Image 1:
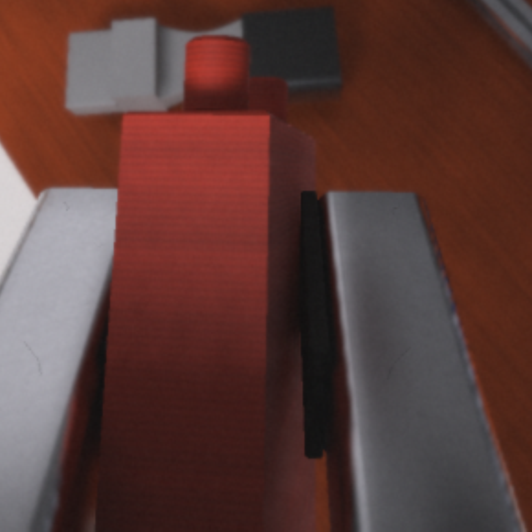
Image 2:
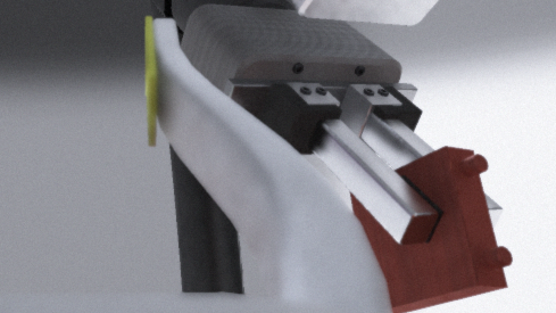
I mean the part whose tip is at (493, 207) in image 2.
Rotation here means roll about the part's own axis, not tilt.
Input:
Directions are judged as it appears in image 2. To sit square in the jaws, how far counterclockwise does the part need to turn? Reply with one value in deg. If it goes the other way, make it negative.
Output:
8
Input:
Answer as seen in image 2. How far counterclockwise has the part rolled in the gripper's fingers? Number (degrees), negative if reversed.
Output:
-8
